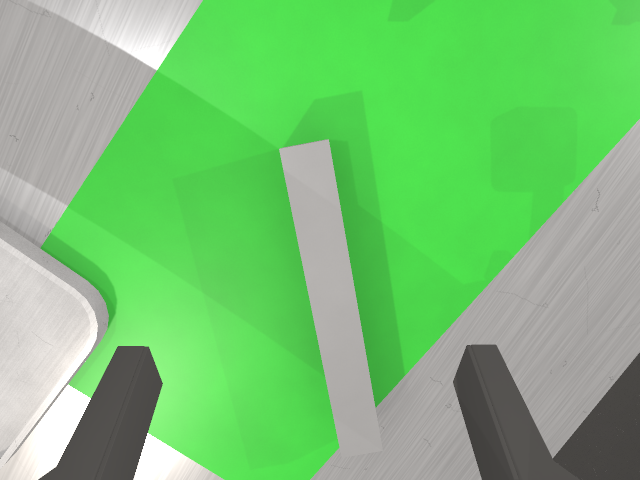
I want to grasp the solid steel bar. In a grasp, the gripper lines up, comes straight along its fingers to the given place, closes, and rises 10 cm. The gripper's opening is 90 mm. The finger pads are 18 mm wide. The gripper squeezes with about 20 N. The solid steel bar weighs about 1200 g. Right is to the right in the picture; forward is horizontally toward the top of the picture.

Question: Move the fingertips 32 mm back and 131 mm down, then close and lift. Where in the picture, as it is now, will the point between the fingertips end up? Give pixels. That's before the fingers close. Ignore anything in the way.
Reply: (310, 299)

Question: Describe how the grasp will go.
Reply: It's held firmly, and lifts cleanly.

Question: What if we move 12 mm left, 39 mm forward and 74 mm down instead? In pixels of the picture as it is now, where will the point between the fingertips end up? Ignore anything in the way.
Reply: (281, 198)

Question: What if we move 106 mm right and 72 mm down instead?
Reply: (534, 281)
